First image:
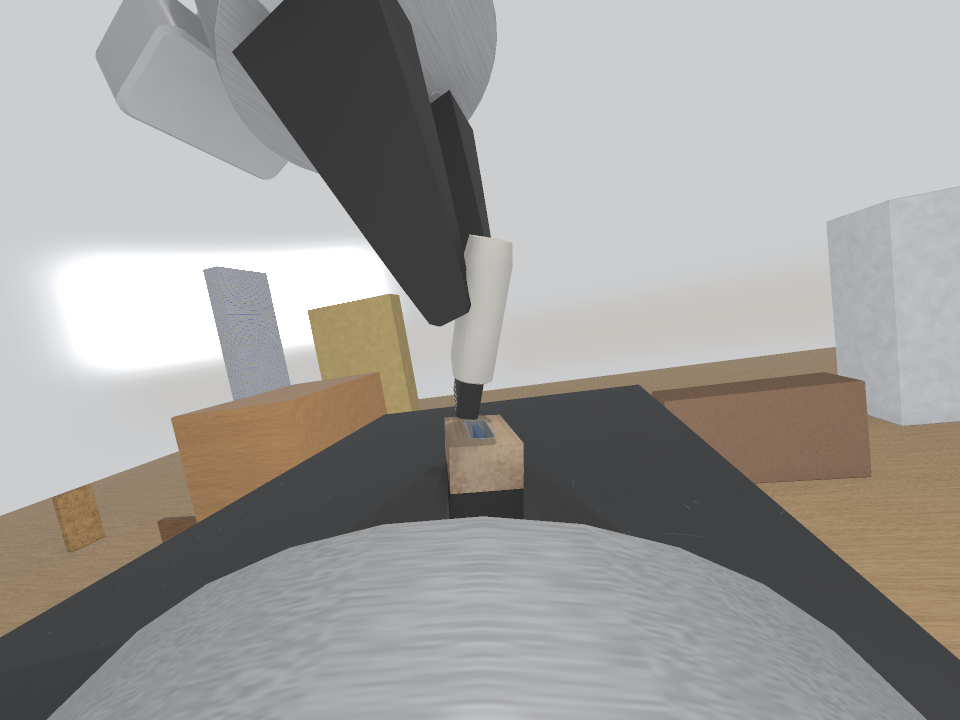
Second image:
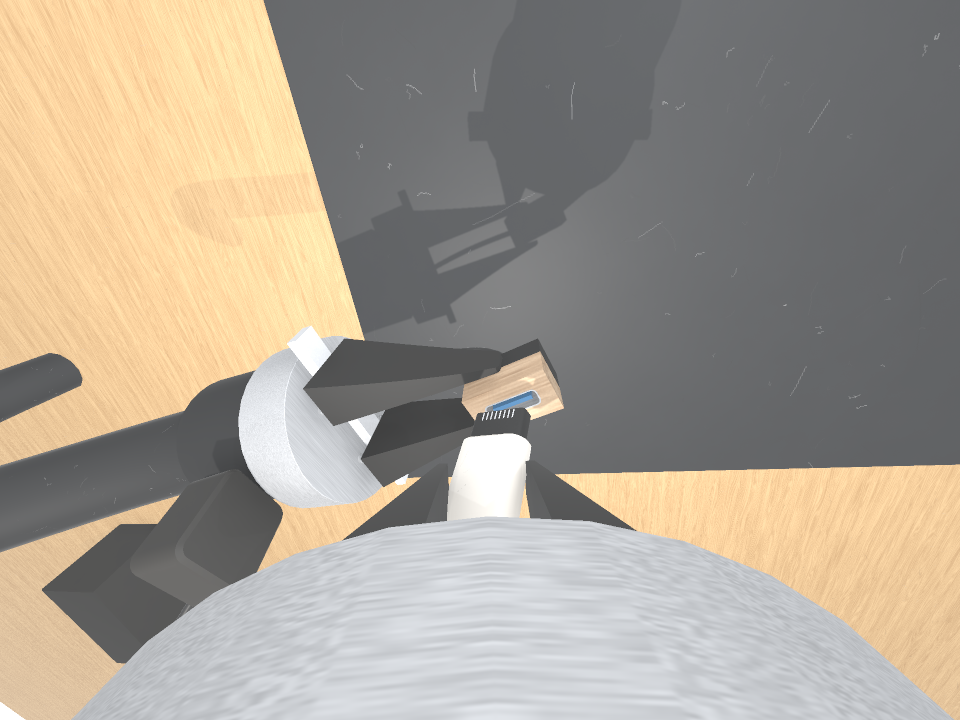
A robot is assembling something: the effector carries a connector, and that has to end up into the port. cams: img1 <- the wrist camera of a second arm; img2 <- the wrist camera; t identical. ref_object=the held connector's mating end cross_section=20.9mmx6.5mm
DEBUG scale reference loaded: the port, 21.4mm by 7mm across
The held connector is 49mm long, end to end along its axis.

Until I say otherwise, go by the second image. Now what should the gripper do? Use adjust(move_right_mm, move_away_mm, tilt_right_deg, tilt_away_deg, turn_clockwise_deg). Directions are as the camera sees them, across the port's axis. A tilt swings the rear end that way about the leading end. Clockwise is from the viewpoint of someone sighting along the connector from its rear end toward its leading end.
adjust(3.7, 3.1, 12, -14, 0)

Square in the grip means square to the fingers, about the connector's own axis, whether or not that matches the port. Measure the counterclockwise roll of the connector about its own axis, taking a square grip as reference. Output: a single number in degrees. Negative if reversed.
29.1
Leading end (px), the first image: [464, 402]
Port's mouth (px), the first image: [478, 428]
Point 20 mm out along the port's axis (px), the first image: [477, 366]
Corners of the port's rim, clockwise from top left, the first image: [464, 421], [484, 419], [495, 437], [471, 438]
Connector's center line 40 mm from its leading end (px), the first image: [484, 273]
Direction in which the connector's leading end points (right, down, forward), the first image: [-0.15, 0.93, 0.35]
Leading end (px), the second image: [503, 414]
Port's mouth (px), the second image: [512, 405]
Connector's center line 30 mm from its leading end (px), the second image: [484, 492]
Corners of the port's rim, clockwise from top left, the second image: [484, 408], [533, 389], [541, 402], [492, 419]
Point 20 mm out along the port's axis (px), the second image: [514, 442]
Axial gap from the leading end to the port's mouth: 9 mm
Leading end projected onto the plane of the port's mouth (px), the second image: [503, 399]
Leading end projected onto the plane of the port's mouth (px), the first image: [465, 430]
